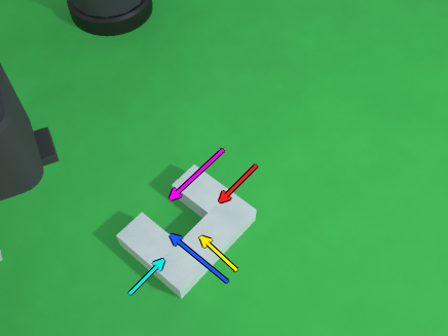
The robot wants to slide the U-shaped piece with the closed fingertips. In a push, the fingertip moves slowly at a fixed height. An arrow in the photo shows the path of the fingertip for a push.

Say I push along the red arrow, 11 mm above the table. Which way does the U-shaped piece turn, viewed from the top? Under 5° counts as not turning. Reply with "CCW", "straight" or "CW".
straight
